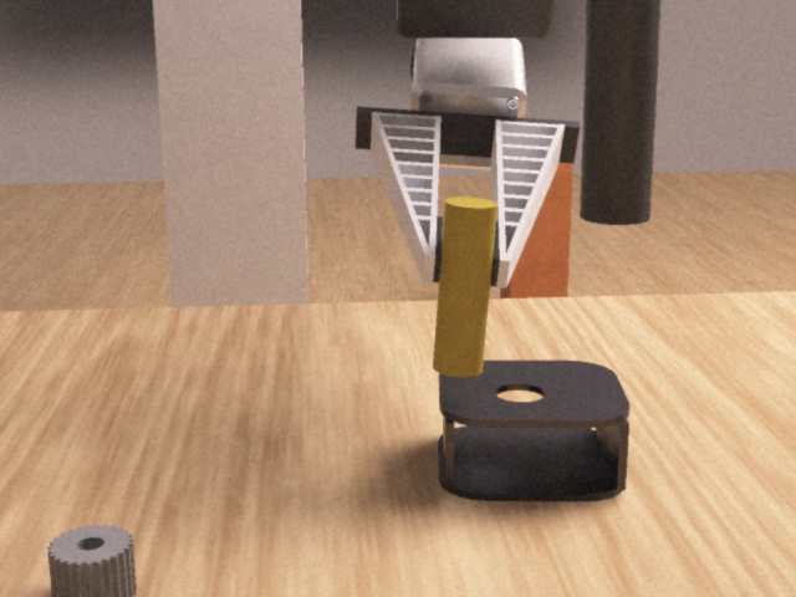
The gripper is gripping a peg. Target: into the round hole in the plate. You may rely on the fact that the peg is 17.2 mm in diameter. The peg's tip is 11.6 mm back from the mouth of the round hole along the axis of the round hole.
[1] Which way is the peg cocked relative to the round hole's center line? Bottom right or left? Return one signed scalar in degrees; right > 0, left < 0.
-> -4

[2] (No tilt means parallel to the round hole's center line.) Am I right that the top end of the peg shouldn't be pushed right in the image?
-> Yes

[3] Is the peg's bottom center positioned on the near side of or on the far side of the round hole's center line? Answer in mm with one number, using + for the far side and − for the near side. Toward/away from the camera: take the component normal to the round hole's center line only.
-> -8.7

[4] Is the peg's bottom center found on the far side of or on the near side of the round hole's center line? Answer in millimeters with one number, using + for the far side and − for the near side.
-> -8.7

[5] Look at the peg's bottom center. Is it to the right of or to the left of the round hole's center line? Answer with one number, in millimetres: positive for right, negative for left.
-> -21.8

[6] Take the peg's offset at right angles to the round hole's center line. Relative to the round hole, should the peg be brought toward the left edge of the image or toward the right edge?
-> It should be brought toward the right edge.
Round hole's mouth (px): [520, 392]
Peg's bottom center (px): [457, 368]
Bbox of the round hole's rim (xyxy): [494, 383, 545, 401]
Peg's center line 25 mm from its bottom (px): [463, 298]
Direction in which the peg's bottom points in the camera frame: [-0.06, 0.96, 0.28]
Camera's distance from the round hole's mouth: 40.8 cm
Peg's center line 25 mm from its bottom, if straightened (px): [458, 298]
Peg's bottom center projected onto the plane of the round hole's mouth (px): [457, 399]
